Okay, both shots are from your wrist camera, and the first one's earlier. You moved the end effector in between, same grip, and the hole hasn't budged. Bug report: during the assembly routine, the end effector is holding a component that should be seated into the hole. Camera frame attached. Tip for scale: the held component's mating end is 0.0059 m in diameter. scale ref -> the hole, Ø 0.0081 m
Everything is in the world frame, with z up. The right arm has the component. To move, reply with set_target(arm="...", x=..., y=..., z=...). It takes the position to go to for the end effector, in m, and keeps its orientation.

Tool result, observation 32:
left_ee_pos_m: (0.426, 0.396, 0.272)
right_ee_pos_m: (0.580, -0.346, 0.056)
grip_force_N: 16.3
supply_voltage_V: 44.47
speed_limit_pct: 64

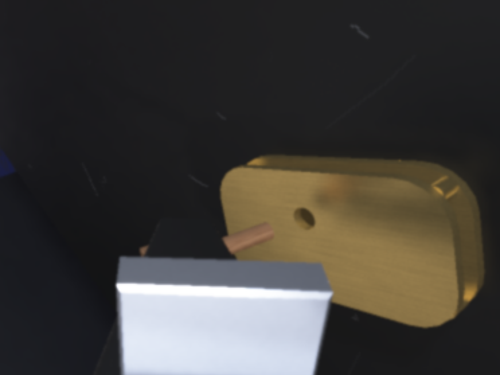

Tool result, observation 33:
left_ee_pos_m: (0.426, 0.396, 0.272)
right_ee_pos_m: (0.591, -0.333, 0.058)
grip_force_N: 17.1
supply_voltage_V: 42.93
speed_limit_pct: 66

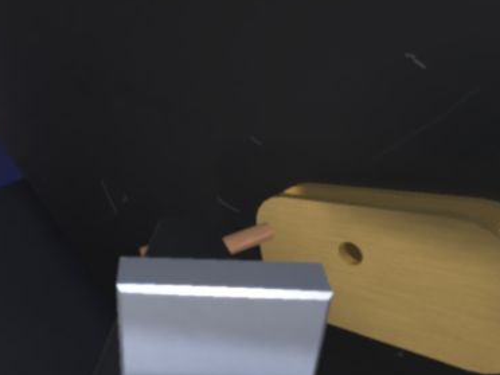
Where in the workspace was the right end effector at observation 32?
(0.580, -0.346, 0.056)
